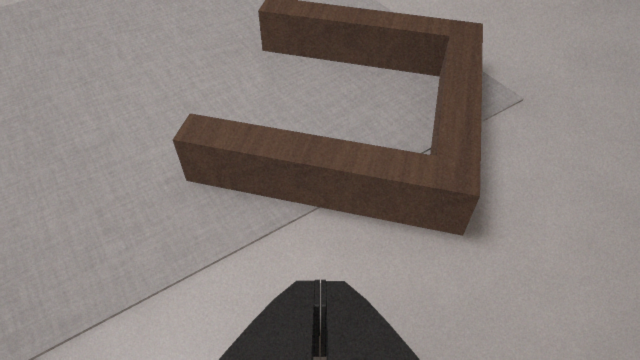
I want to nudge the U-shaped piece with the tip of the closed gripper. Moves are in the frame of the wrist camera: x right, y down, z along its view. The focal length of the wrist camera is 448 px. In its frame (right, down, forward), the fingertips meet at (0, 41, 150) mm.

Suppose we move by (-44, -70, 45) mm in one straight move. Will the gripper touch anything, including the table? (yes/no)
yes

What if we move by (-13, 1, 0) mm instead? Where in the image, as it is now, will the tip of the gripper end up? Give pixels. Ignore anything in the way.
(282, 304)

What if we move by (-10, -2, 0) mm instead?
(291, 298)

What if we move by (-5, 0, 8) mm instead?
(305, 296)
